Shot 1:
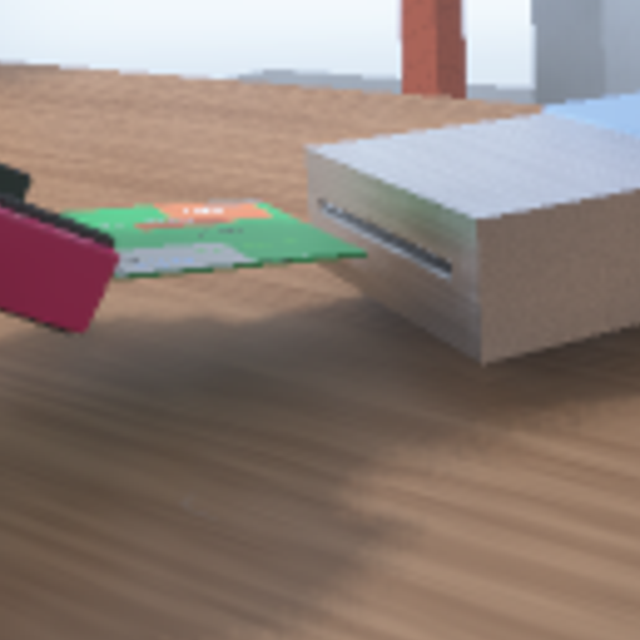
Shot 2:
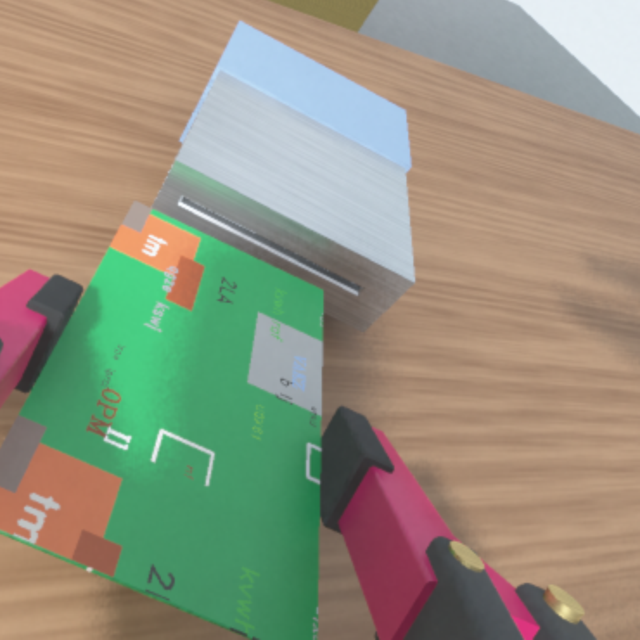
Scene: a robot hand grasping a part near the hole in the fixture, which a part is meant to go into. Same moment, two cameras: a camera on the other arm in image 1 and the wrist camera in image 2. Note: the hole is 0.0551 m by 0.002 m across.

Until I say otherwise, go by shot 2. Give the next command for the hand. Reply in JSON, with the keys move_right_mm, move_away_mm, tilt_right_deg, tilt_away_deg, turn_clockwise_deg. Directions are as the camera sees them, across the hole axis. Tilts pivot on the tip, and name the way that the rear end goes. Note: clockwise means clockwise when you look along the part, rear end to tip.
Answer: {"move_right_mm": 10.8, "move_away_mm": 4.4, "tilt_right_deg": -2, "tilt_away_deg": 5, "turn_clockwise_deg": 2}
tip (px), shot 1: (306, 225)
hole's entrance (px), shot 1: (378, 235)
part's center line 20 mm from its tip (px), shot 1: (201, 233)
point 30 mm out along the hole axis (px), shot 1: (219, 265)
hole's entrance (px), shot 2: (271, 246)
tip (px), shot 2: (229, 246)
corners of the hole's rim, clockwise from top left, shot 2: (184, 198), (360, 288), (356, 292), (181, 204)
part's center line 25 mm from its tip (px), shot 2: (214, 309)
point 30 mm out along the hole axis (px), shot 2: (255, 326)
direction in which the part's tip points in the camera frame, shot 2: [0.18, -0.53, 0.83]
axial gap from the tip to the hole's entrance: 9.4 mm
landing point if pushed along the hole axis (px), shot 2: (235, 224)
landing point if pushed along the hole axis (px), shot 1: (352, 216)
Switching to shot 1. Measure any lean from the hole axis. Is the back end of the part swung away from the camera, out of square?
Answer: No
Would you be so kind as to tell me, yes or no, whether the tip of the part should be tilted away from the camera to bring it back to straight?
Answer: No
